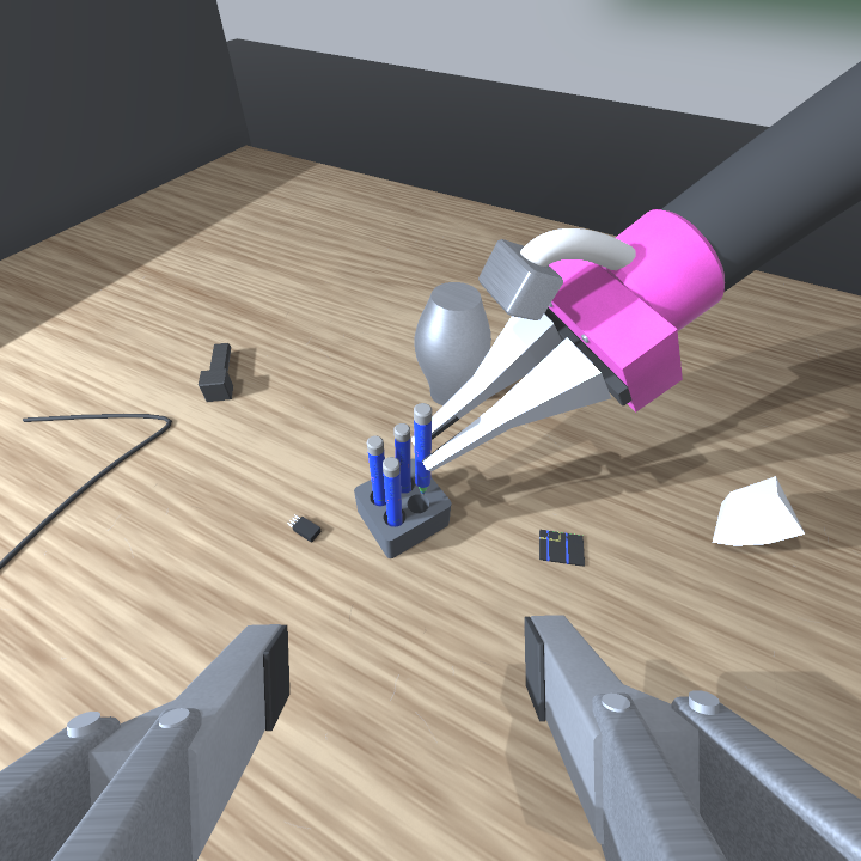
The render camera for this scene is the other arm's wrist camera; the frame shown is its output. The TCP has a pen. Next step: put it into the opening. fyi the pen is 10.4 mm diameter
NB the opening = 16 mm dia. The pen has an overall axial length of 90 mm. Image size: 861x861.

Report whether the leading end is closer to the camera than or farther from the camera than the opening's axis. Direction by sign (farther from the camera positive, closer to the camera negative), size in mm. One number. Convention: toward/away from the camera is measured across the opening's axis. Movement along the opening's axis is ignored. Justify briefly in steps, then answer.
Leading end at (423, 495), opening at (418, 503)
Gap along the axis ≈ 8.6 mm
Pushed straight in, it lands at (422, 501)
Its miss has a component of 2.0 px farther from the camera
Scale that way ≈ 1.21 px/mm
Offset = 2.0 / 1.21 = 1.7 mm
Answer: 1.7
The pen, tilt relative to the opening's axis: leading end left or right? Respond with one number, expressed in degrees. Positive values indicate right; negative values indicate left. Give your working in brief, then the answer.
Leading end at (423, 495)
50 mm back along its center line: (423, 452)
If it were straight, that would be at (424, 452)
The difference has a component of 1.1 px left
At about 1.61 px/mm, that's 1.1 / 1.61 = 0.7 mm
Its top leans asin(0.7 / 50) = 1° that way, so its leading end points right
Answer: 1
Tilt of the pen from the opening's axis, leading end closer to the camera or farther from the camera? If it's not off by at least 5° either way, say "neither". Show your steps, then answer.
Leading end at (423, 495)
50 mm back along its center line: (423, 452)
If it were straight, that would be at (424, 452)
The difference has a component of 0.2 px closer to the camera
At about 1.28 px/mm, that's 0.2 / 1.28 = 0.2 mm
Its top leans asin(0.2 / 50) = 0° that way
Answer: neither
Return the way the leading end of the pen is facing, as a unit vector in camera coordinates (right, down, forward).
[-0.01, 0.64, 0.77]
